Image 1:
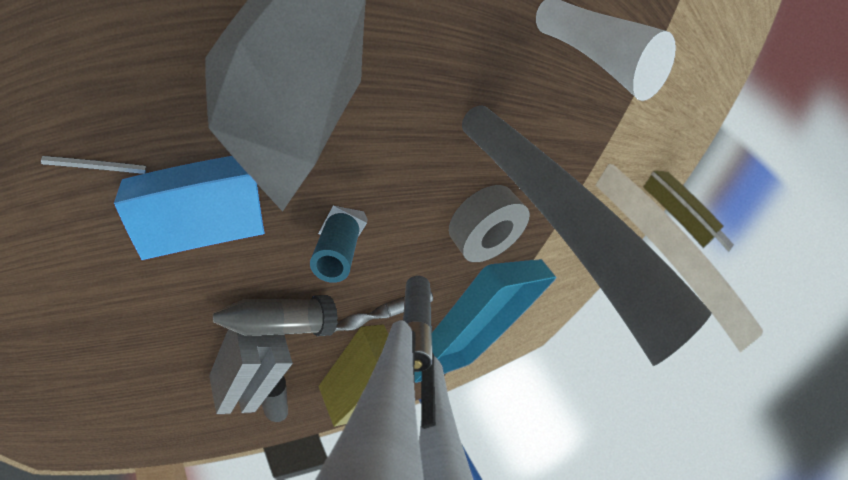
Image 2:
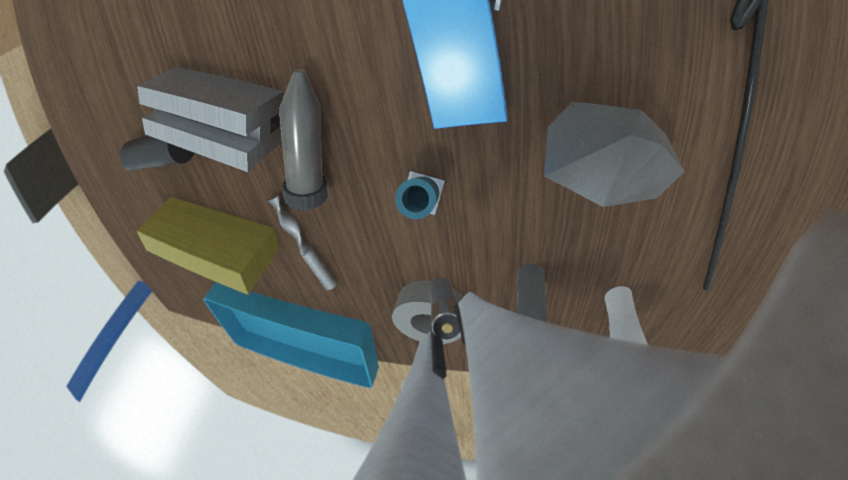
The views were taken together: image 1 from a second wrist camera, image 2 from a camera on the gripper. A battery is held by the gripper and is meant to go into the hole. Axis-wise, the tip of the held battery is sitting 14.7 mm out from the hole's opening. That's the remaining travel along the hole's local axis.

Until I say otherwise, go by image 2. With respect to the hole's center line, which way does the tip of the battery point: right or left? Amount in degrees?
left, 5 degrees
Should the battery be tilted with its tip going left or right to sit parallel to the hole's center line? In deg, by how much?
right, 5 degrees
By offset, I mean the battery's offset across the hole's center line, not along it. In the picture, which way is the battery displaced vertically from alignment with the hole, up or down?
Down
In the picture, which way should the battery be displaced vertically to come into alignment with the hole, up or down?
Up
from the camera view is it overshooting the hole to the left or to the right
to the right
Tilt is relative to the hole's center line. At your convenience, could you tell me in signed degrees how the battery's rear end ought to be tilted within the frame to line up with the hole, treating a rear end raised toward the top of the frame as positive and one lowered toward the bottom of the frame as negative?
-4°
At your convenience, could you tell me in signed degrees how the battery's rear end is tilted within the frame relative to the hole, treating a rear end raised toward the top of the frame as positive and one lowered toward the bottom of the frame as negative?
+4°
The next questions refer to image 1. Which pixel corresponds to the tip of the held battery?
[417, 285]
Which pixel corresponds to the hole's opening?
[329, 266]
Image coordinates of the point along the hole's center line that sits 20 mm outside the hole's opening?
[321, 295]
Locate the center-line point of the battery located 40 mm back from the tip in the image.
[416, 353]
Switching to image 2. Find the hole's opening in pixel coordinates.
[415, 199]
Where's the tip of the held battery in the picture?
[441, 288]
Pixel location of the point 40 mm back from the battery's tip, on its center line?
[446, 322]
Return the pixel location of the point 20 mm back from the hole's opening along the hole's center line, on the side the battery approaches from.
[409, 203]
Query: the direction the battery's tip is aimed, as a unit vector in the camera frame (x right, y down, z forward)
[0.00, -0.16, 0.99]
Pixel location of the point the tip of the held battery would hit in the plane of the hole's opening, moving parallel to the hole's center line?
[442, 277]
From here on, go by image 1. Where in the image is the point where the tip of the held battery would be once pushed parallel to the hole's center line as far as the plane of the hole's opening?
[417, 264]
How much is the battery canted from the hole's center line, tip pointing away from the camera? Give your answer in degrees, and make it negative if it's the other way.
6
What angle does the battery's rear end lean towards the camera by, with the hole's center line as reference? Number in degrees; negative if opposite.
6
